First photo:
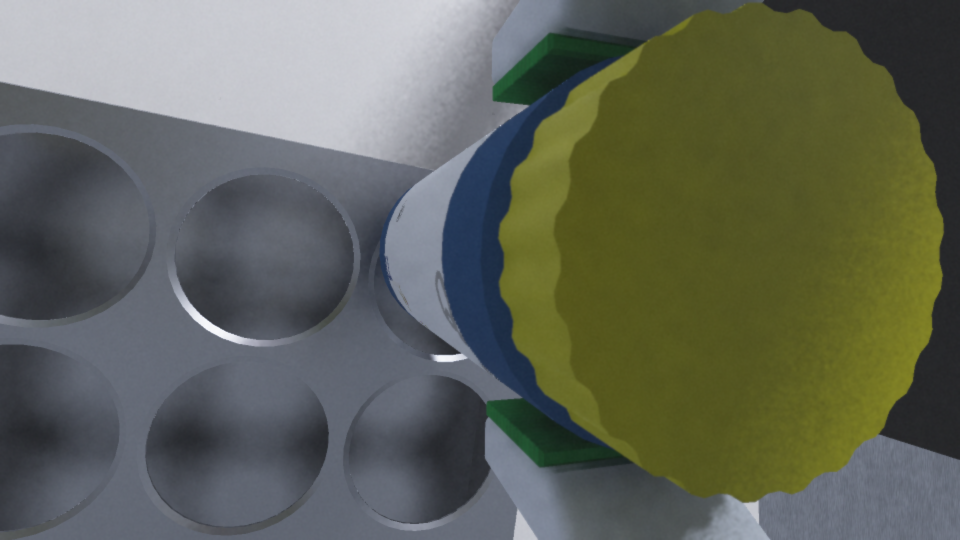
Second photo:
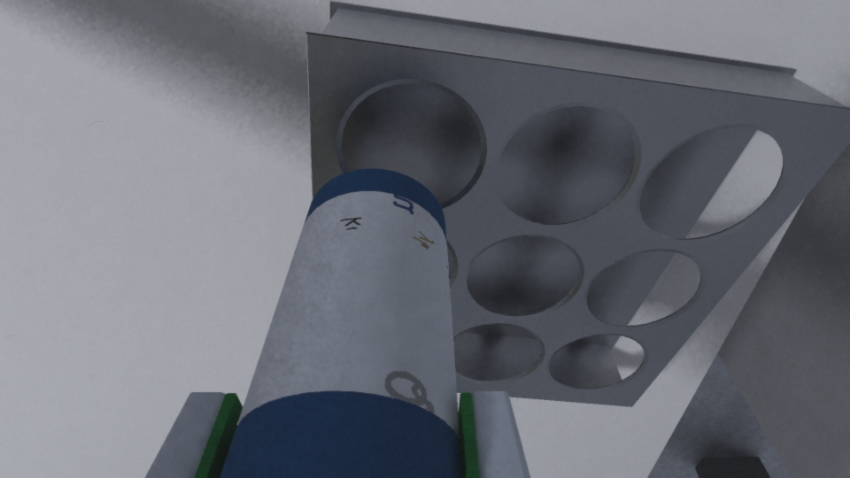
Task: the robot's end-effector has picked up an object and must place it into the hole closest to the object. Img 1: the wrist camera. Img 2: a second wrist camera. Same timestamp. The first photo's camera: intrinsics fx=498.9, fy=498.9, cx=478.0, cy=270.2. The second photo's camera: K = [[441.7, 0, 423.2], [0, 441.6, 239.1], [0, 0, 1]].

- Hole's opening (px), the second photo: (411, 153)
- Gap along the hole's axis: 35.6 mm
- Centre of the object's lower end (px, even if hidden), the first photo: (457, 252)
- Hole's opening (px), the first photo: (449, 281)
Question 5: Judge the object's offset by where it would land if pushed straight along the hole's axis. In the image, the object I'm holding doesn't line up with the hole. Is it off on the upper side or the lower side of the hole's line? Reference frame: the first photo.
upper
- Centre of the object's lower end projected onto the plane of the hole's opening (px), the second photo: (385, 169)
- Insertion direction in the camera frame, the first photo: [-0.31, -0.03, 0.95]
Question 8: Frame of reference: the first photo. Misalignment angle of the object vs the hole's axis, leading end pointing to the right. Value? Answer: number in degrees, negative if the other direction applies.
0
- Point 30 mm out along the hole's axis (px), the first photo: (474, 286)
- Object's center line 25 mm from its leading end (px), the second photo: (371, 276)
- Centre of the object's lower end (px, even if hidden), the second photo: (377, 224)
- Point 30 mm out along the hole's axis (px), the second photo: (408, 197)
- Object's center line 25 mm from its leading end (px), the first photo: (484, 252)
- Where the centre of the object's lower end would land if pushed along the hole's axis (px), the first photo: (431, 252)
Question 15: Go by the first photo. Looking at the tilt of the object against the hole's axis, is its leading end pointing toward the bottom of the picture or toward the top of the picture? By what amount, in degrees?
Up, 1°
